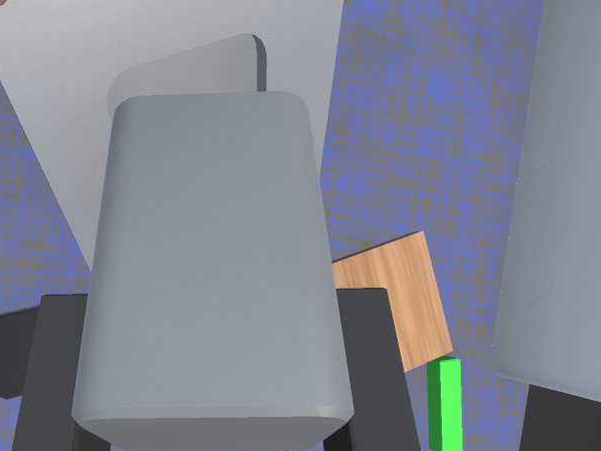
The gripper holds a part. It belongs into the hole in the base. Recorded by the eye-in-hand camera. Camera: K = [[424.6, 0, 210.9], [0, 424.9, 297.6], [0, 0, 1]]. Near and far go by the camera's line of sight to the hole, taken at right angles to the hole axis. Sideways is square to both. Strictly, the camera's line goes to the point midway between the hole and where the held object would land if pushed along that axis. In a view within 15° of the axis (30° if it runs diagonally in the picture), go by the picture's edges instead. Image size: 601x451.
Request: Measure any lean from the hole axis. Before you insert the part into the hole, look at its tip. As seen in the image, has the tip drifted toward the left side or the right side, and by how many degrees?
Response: The right side, 29 degrees
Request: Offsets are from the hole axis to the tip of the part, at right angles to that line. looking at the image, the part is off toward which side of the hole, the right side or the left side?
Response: the left side
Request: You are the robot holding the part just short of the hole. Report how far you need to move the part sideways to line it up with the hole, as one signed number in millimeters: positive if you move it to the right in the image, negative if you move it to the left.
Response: +2 mm
